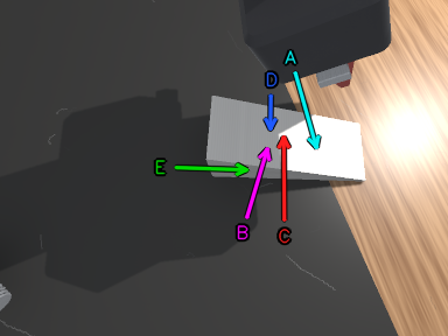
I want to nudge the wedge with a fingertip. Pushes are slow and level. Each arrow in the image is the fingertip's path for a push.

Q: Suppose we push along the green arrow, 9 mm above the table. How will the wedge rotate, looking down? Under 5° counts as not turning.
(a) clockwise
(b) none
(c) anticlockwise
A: c

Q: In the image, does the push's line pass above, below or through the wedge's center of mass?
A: Below it

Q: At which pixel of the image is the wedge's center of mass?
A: [268, 142]

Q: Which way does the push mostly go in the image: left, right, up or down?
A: right
